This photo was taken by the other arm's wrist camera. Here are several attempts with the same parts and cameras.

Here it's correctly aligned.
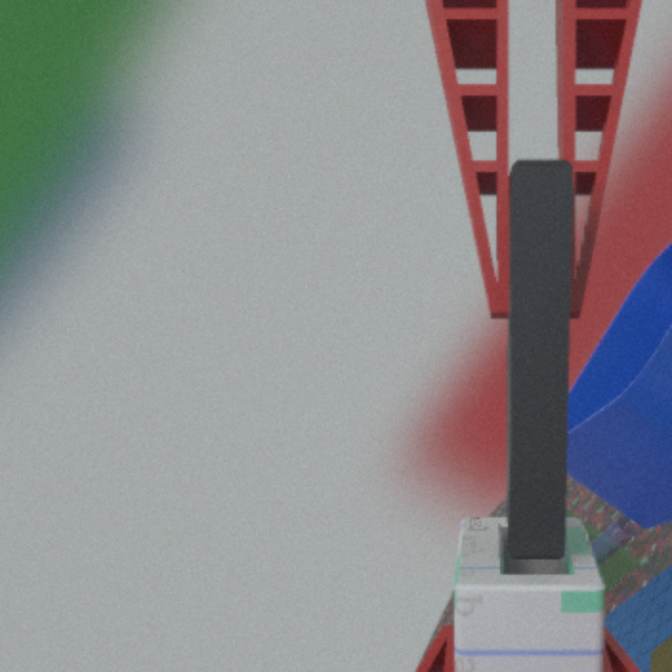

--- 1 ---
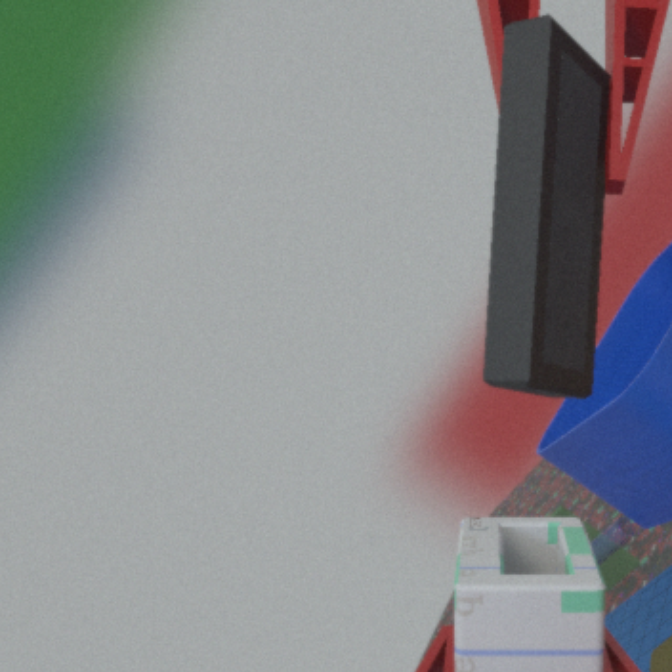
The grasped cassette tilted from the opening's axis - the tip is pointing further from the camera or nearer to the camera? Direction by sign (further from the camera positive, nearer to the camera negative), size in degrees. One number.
-13

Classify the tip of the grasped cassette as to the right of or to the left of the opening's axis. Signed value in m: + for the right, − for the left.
0.0010

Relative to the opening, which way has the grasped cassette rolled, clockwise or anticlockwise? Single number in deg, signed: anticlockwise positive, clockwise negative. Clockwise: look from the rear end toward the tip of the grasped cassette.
-31

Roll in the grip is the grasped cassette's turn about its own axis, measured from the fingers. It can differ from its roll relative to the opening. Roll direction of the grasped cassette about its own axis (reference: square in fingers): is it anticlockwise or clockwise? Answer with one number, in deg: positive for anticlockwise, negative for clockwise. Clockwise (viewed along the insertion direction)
-31

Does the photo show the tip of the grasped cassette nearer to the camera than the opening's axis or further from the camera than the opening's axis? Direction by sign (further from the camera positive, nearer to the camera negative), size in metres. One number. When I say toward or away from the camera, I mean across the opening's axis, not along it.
0.0103

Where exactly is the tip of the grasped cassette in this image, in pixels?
[540, 392]

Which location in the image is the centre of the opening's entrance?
[533, 546]

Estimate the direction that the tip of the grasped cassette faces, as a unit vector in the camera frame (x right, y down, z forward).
[-0.06, 1.00, 0.01]

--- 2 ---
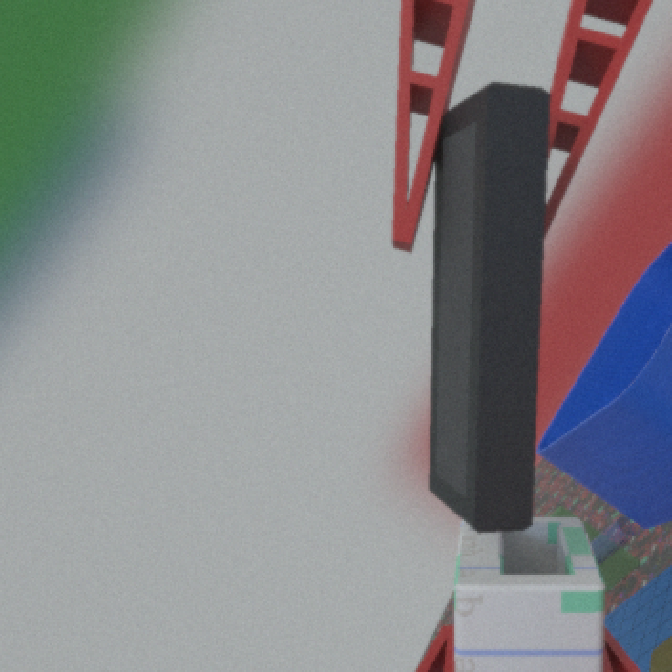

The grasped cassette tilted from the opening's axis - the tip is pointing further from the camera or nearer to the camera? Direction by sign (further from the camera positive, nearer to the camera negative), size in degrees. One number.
-2

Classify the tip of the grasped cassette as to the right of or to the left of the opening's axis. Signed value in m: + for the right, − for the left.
-0.0104

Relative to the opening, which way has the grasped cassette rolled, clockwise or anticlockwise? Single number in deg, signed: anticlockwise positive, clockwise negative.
19

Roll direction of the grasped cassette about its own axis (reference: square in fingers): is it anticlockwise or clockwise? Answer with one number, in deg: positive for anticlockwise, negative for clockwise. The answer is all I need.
18

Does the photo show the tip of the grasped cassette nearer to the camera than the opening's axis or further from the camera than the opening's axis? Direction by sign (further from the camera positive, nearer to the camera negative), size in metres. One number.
-0.0142

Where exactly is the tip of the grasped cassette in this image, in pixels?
[476, 512]

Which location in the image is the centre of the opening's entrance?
[533, 546]

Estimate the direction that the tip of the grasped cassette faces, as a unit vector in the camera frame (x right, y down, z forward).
[-0.03, 0.98, 0.19]

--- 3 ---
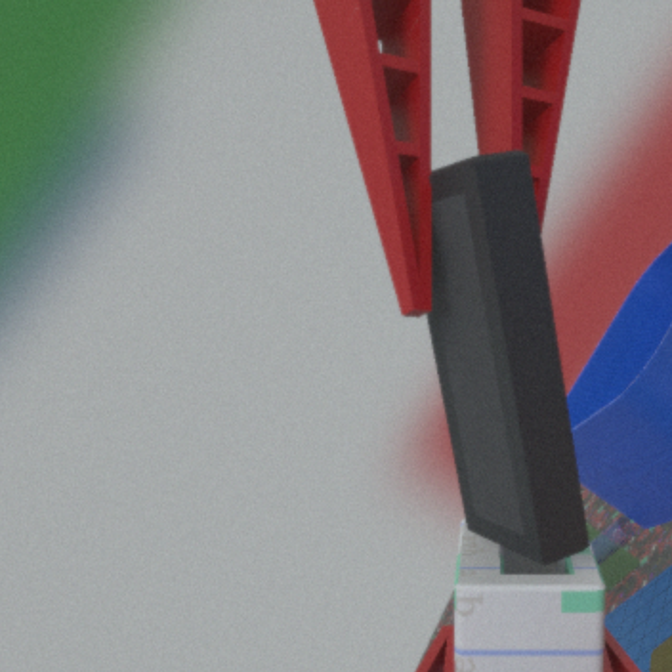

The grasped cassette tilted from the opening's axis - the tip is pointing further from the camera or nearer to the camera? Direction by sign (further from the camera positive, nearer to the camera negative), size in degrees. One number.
2

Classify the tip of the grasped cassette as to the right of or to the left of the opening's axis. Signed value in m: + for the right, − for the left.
-0.0014

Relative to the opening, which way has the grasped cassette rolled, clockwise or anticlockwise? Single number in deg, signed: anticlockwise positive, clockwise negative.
29

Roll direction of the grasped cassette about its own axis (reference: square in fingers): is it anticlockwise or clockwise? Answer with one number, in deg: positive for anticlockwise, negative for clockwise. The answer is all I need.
-1

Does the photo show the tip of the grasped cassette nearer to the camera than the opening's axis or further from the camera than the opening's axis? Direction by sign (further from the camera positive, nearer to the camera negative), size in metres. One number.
-0.0054

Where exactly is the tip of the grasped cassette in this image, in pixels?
[525, 542]

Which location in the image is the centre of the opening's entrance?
[533, 546]

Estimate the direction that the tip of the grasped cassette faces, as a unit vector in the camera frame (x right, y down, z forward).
[0.17, 0.95, 0.25]

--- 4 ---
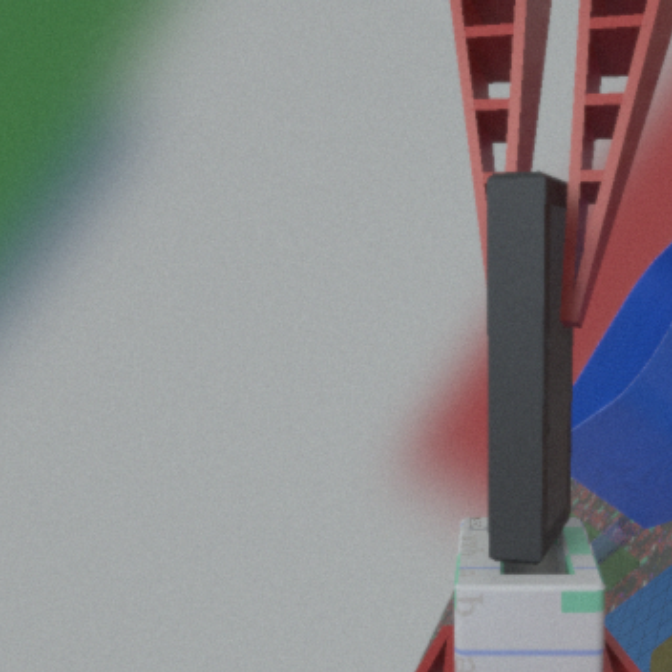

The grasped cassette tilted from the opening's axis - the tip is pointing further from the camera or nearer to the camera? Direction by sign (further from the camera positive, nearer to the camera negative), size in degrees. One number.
0

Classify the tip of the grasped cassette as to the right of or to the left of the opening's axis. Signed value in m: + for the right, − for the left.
-0.0003

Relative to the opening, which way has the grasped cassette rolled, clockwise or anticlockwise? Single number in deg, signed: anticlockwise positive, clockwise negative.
-16

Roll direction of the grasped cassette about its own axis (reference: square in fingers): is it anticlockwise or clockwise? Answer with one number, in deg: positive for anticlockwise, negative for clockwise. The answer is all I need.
0

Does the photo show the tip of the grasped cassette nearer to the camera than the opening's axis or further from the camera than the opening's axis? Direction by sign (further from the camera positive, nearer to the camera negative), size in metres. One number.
0.0024

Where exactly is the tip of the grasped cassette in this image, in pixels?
[532, 541]

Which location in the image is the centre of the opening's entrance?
[533, 546]

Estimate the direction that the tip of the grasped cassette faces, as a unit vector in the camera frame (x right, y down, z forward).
[0.00, 0.97, 0.23]

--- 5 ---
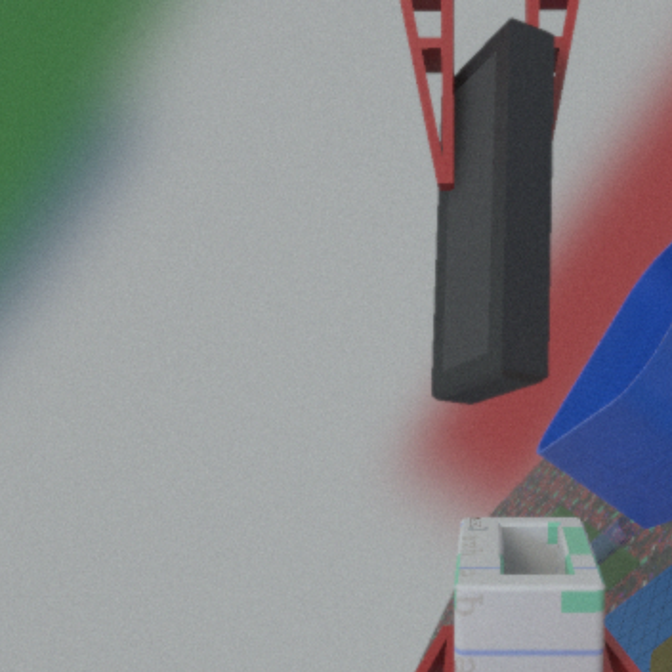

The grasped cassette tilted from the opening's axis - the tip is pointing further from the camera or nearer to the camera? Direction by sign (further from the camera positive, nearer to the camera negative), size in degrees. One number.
-20

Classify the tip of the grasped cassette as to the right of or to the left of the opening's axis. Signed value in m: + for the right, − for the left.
-0.0091

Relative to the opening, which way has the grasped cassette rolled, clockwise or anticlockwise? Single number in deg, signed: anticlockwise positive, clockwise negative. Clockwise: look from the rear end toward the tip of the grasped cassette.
29

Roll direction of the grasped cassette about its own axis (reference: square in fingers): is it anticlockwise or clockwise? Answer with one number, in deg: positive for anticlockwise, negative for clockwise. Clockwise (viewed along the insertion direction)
30

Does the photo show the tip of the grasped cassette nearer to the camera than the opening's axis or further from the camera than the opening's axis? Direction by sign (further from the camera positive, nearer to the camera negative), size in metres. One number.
0.0034

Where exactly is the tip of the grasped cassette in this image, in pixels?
[486, 392]

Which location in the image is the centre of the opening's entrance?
[533, 546]

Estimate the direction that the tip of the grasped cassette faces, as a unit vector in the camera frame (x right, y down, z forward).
[-0.03, 0.99, -0.13]

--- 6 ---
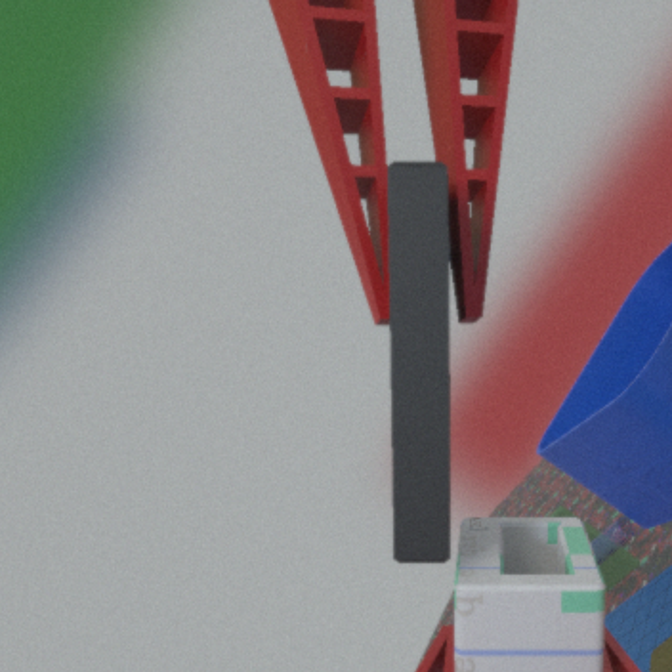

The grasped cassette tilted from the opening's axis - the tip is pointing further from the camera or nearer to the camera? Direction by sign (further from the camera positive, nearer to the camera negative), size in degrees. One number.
-4

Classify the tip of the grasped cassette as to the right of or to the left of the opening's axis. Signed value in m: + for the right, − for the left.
-0.0206

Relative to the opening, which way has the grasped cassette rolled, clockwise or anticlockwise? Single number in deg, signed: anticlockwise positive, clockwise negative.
2

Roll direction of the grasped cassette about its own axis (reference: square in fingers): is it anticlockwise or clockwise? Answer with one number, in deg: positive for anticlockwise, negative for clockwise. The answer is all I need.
-17

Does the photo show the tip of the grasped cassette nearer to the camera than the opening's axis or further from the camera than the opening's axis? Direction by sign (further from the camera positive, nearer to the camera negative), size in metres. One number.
-0.0022

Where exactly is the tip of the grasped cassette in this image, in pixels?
[424, 544]

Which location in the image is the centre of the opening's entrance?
[533, 546]

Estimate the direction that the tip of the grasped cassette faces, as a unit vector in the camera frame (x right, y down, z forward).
[0.00, 0.99, 0.15]

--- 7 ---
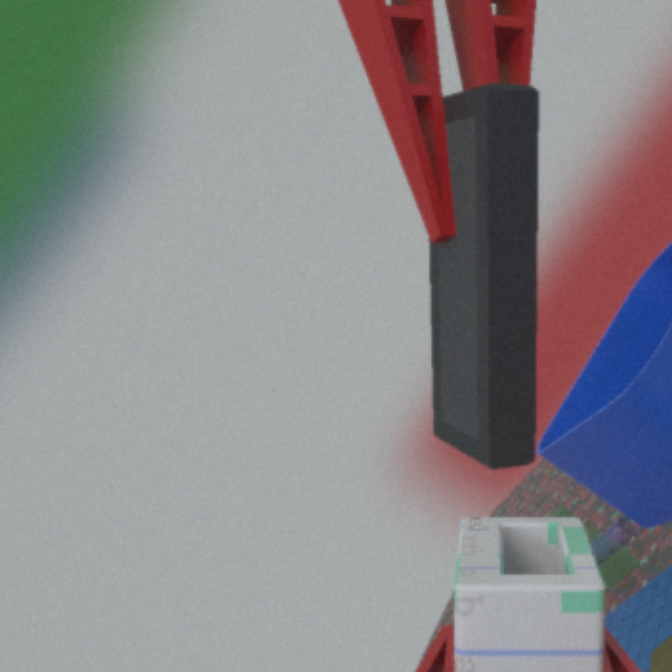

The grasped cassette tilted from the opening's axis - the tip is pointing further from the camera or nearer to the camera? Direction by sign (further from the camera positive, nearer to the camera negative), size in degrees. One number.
3

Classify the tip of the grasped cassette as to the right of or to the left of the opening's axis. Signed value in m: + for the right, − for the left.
-0.0102

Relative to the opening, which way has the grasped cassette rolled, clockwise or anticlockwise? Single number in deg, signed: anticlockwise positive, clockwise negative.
25

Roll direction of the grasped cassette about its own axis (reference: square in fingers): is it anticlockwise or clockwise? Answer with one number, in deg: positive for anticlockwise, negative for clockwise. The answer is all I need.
0

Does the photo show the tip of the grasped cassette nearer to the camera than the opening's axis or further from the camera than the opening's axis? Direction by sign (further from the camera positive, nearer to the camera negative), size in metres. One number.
0.0128

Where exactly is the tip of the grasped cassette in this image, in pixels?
[481, 451]

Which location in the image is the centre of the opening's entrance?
[533, 546]

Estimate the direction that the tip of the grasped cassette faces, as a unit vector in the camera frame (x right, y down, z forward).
[0.01, 0.96, 0.27]
